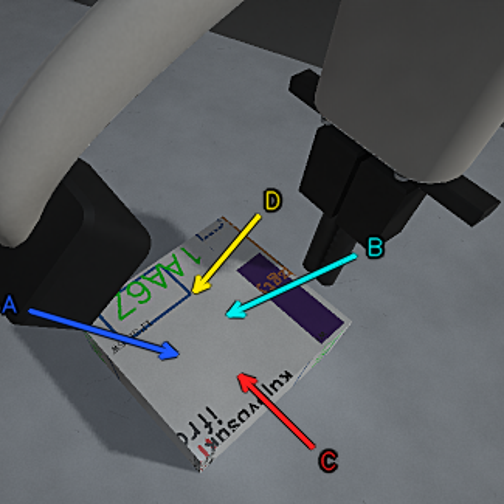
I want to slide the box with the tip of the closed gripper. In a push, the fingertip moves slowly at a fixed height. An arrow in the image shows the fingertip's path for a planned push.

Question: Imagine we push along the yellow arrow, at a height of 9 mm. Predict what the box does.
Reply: It slides, and turns counterclockwise by about 15° (seen from above).
